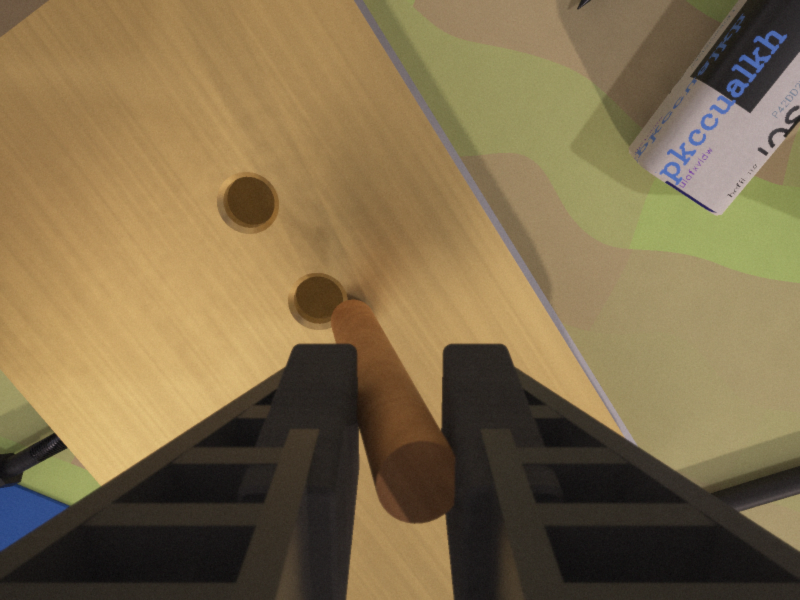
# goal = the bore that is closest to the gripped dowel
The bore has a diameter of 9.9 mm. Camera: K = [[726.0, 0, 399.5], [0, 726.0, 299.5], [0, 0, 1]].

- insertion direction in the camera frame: [0.00, -0.28, 0.96]
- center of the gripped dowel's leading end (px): (352, 321)
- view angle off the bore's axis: 18 degrees
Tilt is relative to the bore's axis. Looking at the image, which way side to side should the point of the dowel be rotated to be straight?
Right
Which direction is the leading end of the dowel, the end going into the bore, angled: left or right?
left
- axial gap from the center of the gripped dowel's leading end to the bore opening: 2.6 mm
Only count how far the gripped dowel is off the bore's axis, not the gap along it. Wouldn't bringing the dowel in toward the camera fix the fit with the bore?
Yes
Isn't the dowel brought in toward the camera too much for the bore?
No
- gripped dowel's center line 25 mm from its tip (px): (366, 353)
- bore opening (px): (317, 301)
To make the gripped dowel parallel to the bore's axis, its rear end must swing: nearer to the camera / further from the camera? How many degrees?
8 degrees further
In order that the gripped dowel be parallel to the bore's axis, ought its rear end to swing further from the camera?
yes
